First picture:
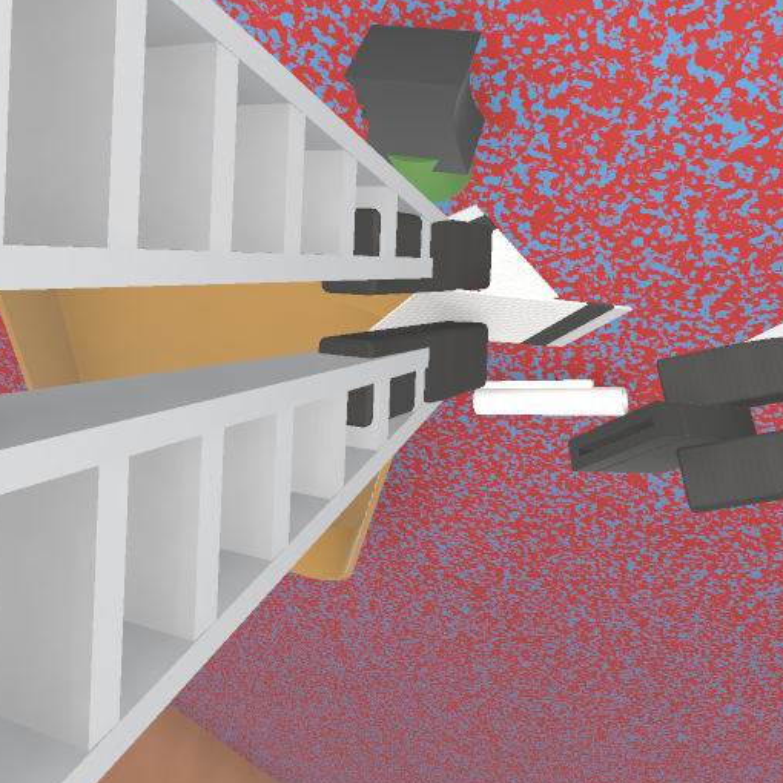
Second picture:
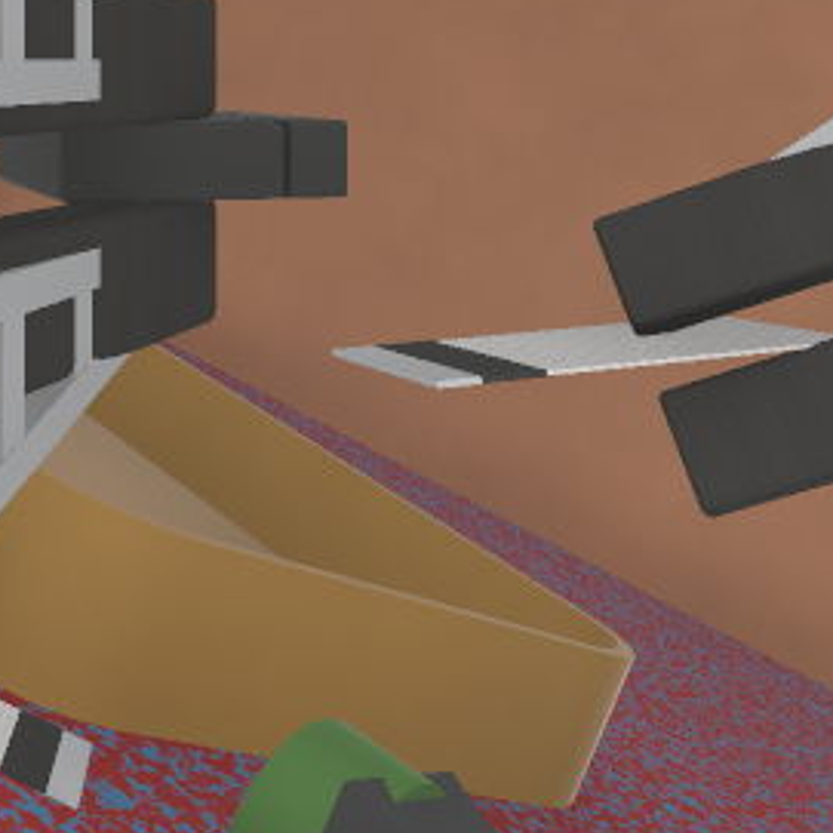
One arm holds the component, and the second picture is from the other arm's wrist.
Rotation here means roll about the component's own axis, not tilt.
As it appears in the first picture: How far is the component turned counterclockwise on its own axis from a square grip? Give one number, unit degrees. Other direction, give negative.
25
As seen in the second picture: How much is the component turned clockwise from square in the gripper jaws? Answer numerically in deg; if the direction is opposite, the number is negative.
25
